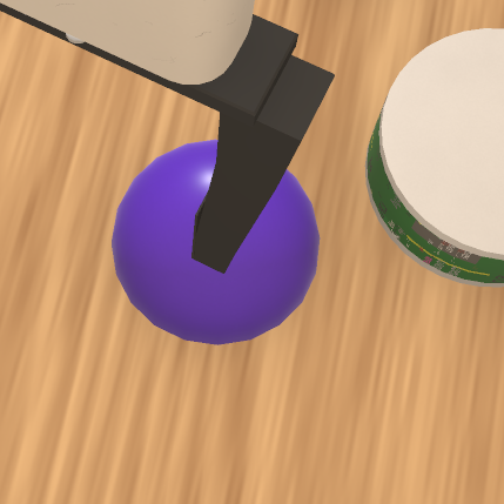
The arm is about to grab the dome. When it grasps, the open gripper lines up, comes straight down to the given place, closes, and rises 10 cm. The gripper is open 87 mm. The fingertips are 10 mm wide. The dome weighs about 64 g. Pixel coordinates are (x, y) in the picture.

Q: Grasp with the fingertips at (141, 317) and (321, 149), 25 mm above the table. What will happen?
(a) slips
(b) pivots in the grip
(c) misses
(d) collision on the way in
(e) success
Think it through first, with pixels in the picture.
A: Way in: clear.
The fingers overlap it by 12 mm from their tips.
They meet a corner or a slope.
That's too steep for friction to hold.
Answer: a
